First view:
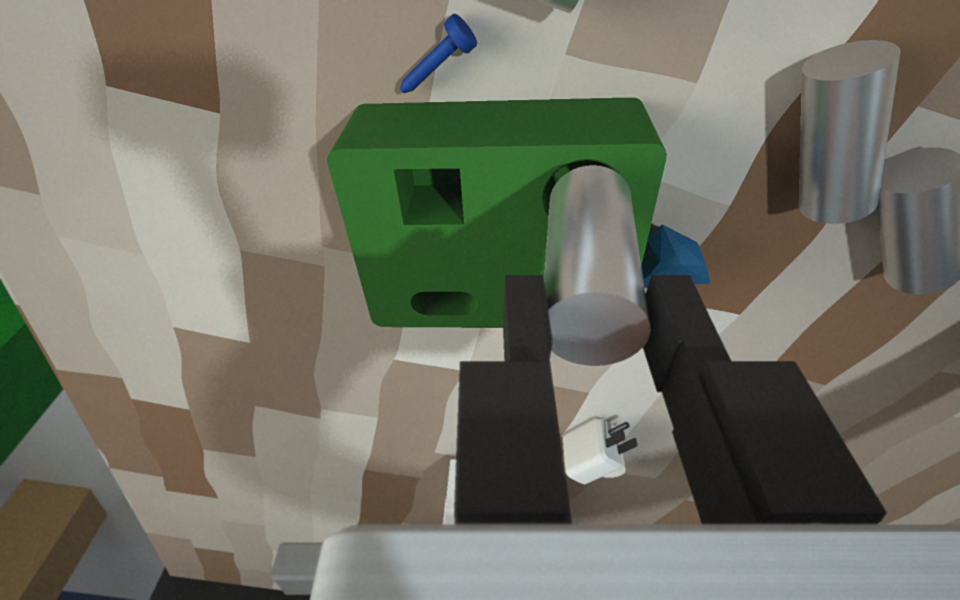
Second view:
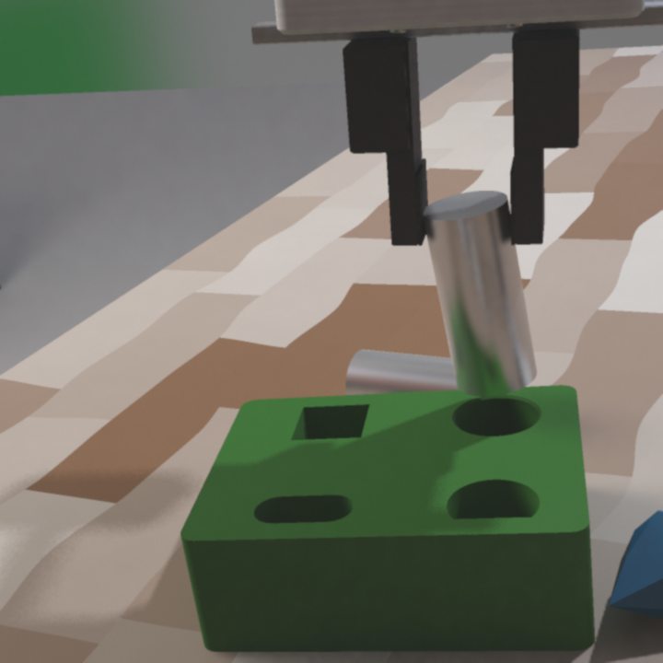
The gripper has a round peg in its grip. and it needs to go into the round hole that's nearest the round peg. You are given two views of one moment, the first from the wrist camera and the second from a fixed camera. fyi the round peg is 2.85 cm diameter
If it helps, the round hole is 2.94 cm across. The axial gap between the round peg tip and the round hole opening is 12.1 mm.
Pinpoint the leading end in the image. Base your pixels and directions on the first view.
(589, 201)
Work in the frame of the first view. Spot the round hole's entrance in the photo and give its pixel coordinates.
(582, 196)
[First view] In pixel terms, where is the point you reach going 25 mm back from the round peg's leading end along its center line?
(591, 243)
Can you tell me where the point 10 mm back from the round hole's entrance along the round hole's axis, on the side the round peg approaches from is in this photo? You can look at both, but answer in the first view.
(585, 210)
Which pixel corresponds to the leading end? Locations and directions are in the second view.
(496, 377)
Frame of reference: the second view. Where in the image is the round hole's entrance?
(496, 414)
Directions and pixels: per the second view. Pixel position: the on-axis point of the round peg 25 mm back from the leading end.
(484, 312)
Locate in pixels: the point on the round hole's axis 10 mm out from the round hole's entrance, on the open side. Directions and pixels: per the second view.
(494, 389)
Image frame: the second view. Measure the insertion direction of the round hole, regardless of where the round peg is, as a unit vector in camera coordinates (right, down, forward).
[0.13, 0.91, 0.39]
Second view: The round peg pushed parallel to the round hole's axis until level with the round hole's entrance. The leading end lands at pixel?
(498, 407)
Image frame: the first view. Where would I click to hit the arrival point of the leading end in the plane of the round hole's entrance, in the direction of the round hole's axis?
(586, 184)
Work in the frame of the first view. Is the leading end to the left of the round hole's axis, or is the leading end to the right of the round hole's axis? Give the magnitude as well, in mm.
right, 2.1 mm
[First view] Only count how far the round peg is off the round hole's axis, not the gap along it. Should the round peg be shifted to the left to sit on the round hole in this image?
Yes
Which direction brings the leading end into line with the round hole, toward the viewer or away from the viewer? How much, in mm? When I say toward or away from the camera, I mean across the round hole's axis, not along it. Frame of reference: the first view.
away, 4.8 mm
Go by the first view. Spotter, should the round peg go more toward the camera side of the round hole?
No
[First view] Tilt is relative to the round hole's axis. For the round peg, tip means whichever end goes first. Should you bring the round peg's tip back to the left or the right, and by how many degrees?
The left, 5°
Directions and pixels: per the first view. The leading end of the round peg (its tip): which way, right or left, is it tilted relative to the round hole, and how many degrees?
Right, 5°
